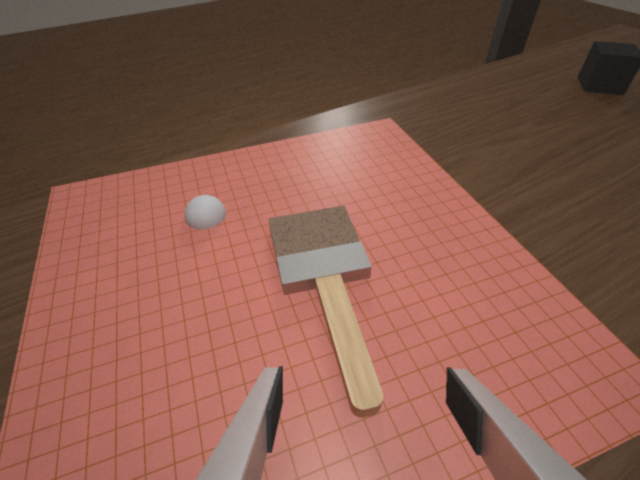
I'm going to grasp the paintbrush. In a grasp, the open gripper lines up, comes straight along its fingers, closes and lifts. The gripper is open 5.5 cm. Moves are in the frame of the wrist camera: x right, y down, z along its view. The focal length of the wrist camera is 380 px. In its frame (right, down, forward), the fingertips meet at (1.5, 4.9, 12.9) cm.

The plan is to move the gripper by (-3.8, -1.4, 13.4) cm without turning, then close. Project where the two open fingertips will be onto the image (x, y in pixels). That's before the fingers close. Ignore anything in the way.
(247, 290) and (326, 291)

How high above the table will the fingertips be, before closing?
1.0 cm

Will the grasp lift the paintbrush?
No
